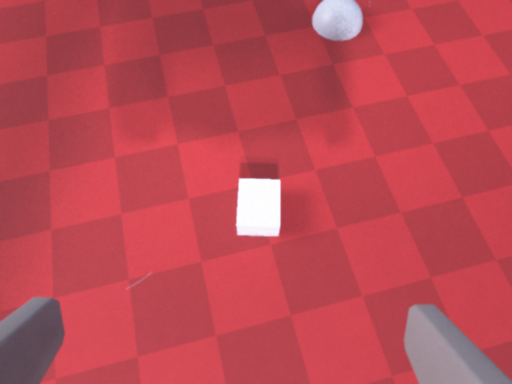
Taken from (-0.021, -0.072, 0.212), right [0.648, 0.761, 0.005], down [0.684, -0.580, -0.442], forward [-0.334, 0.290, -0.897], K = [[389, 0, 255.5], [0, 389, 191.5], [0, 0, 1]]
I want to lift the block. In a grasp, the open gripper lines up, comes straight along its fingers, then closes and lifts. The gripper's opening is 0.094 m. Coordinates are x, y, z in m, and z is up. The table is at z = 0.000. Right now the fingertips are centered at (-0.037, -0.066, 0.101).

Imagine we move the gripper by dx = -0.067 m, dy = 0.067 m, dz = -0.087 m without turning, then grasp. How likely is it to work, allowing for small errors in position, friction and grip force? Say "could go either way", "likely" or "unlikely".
likely
